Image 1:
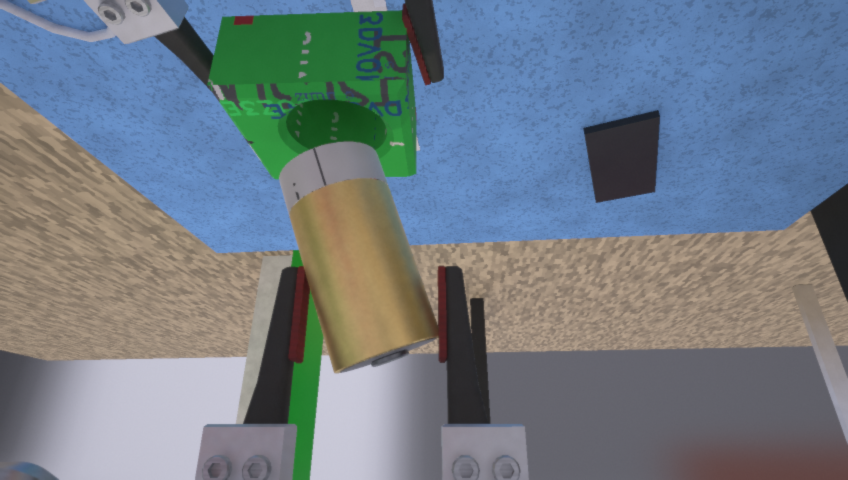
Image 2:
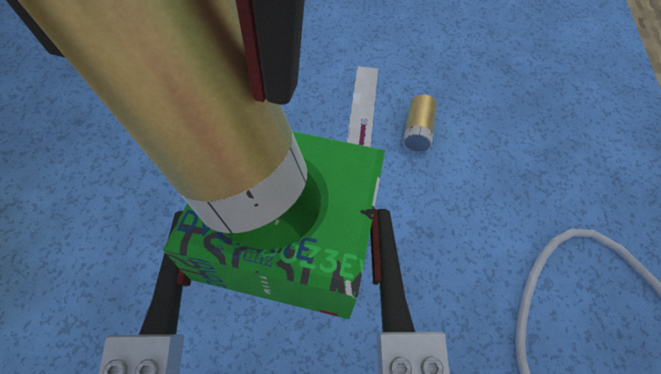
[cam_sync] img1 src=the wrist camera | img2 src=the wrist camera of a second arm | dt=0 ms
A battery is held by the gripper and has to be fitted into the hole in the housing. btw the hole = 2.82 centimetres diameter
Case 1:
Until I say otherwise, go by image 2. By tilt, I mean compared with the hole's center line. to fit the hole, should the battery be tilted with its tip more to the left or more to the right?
left
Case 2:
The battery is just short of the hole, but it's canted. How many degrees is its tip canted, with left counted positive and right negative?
-13°
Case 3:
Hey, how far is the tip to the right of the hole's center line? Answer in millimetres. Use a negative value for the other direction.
-3
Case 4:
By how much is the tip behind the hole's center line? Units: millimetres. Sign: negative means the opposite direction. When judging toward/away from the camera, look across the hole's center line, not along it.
-5
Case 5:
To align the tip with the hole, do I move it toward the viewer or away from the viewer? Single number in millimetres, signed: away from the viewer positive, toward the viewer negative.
+5
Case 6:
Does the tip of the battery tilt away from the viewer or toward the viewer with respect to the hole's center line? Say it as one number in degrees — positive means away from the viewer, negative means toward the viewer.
-15
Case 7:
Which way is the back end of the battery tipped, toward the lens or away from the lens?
Away from the lens
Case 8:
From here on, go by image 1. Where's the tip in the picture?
[329, 168]
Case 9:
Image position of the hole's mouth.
[336, 136]
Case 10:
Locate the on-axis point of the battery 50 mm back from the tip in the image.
[389, 355]
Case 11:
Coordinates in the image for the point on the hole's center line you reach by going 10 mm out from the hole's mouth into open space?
[334, 167]
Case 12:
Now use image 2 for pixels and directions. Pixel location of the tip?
[252, 186]
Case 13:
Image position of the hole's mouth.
[268, 197]
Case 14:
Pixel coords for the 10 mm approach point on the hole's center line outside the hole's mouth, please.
[264, 175]
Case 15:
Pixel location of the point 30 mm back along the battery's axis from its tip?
[179, 66]
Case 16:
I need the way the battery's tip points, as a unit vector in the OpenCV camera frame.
[0.25, 0.67, 0.70]
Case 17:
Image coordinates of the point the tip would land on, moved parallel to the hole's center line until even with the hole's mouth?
[260, 215]
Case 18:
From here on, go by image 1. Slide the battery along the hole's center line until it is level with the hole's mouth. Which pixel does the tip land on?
[333, 124]
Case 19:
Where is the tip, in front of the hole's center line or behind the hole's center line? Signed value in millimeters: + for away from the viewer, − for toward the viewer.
-6
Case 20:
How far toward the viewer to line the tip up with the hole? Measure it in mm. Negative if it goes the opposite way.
-6
